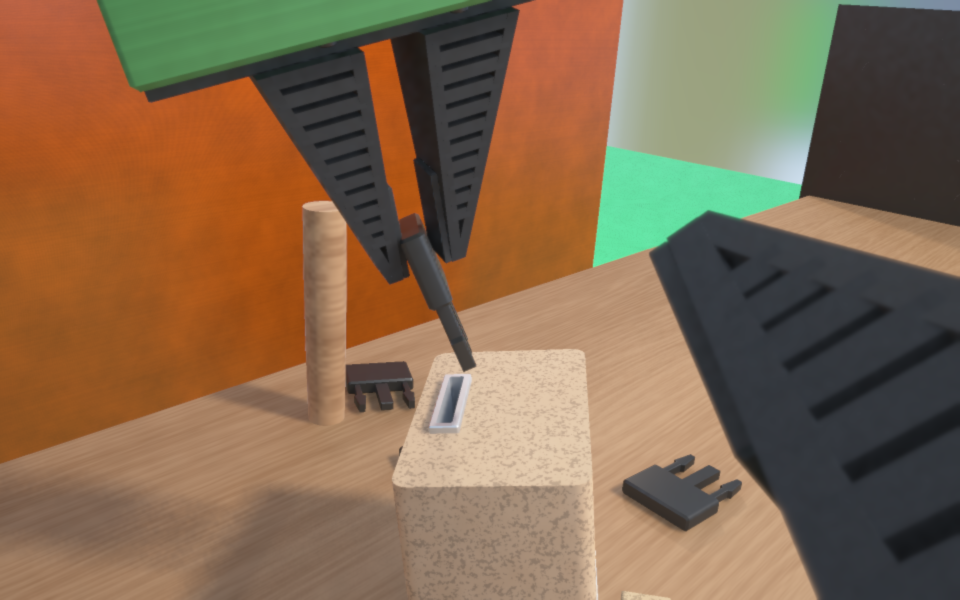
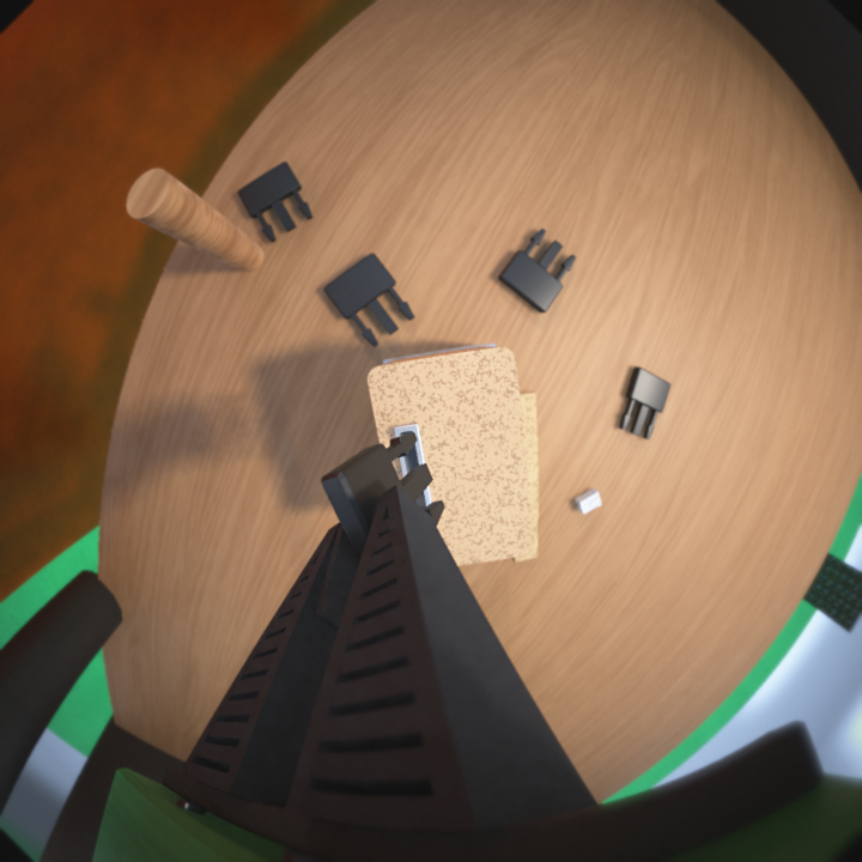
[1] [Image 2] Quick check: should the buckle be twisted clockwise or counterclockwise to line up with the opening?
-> clockwise
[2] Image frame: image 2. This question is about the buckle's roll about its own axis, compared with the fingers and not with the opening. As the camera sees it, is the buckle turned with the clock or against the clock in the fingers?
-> with
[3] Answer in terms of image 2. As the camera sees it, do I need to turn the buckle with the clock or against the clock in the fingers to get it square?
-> against
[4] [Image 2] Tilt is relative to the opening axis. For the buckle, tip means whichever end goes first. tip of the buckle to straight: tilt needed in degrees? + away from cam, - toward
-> +5.8°
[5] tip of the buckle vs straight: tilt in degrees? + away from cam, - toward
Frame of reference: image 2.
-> -5.8°
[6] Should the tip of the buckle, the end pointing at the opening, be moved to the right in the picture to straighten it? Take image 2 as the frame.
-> No
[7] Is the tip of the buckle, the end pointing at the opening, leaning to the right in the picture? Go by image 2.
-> Yes
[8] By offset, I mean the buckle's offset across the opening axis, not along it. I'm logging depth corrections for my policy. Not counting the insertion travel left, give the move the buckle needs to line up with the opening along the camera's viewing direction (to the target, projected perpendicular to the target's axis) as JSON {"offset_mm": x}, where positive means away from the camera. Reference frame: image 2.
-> {"offset_mm": 5.8}
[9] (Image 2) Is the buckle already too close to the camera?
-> Yes
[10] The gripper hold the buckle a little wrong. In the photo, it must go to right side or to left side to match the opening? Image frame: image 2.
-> Left side
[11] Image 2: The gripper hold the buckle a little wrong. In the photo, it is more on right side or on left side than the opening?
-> Right side
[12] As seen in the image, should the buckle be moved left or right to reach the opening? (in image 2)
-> Left
